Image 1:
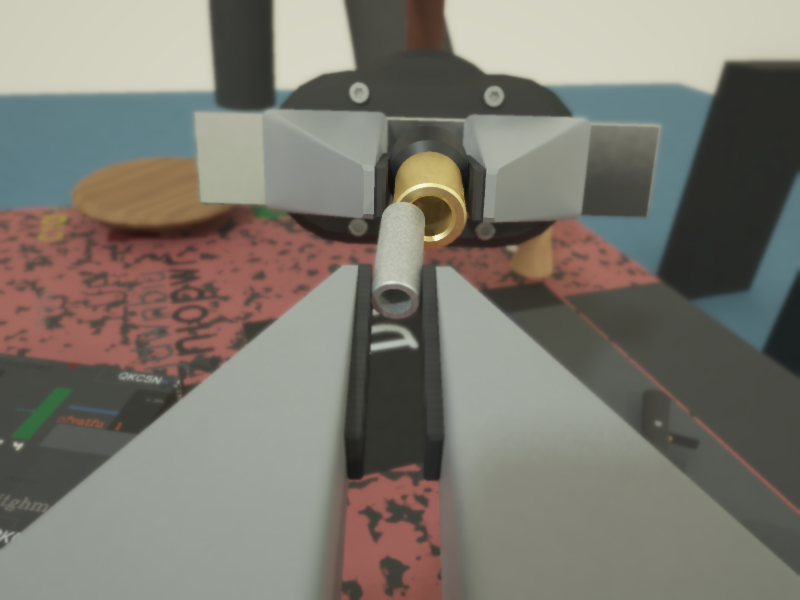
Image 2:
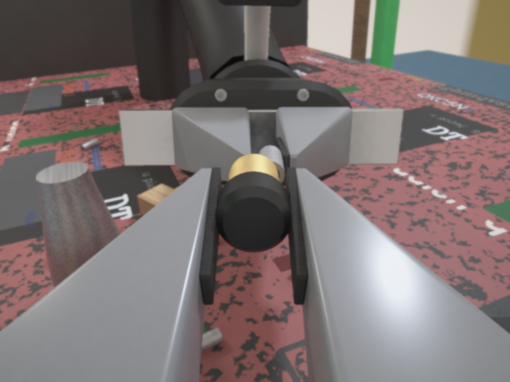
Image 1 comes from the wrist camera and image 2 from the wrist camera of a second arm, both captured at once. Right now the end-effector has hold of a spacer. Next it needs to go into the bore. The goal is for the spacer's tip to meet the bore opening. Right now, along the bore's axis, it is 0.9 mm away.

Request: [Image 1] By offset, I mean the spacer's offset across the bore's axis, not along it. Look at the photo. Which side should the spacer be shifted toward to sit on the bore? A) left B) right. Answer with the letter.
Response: B
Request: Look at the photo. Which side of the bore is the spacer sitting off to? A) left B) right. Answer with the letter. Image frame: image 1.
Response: A
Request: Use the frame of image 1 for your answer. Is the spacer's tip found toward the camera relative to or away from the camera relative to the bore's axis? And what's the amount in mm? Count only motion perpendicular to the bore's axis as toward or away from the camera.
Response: 0.0 mm
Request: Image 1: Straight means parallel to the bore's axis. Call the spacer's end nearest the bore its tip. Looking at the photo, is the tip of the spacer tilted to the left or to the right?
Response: To the right.
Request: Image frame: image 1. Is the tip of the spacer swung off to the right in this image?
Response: Yes.
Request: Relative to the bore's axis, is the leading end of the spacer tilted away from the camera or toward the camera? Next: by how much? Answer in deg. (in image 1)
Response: Toward, 7°
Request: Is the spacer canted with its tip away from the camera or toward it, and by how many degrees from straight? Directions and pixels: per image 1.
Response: Tip toward the camera, 7°
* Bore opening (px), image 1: (429, 218)
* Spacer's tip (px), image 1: (403, 220)
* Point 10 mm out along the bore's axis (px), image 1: (430, 249)
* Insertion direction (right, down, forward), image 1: [0.03, -0.57, 0.82]
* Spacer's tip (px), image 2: (270, 175)
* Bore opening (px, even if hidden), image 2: (253, 176)
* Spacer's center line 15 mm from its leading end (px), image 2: (270, 160)
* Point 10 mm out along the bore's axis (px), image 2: (253, 161)
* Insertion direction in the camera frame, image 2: [0.00, 0.41, -0.91]
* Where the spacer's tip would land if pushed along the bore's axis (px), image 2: (270, 176)
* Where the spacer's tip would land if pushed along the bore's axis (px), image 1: (403, 217)
